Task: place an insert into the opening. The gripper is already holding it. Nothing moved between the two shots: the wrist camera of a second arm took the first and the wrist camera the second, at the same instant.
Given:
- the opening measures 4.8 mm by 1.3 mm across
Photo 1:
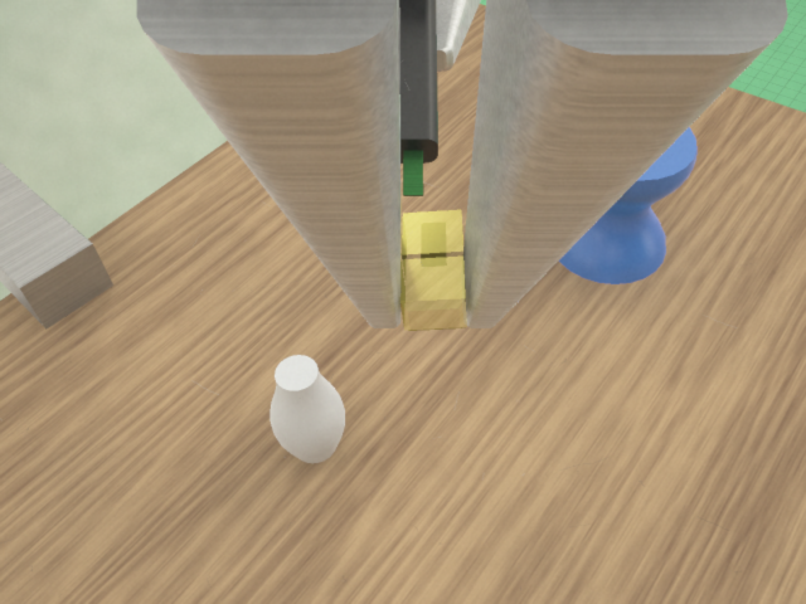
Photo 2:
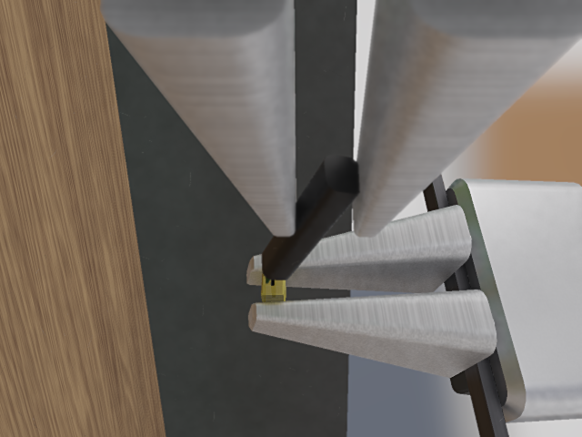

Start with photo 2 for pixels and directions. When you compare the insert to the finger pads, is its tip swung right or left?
Left

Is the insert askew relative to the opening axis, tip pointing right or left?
Left

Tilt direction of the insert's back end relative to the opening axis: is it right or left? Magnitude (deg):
20° right

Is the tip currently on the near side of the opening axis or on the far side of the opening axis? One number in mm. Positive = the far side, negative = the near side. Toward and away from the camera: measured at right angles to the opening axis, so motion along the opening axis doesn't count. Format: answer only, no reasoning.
-3.9

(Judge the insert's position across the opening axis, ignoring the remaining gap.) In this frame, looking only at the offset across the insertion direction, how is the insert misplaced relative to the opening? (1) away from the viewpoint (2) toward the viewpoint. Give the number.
2
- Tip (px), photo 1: [413, 195]
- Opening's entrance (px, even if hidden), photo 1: [433, 224]
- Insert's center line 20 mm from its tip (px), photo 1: [413, 113]
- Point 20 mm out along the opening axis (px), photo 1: [433, 160]
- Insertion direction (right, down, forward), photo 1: [-0.02, 0.75, -0.66]
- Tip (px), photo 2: [266, 277]
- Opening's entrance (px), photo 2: [272, 279]
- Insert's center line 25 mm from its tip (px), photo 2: [291, 243]
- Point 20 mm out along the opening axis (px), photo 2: [269, 253]
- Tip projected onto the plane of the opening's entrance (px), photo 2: [268, 290]
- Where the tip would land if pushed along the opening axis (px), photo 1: [412, 231]

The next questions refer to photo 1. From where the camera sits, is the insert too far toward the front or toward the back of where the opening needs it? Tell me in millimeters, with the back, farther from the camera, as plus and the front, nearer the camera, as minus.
+1.8 mm

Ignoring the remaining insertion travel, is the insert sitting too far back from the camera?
Yes.
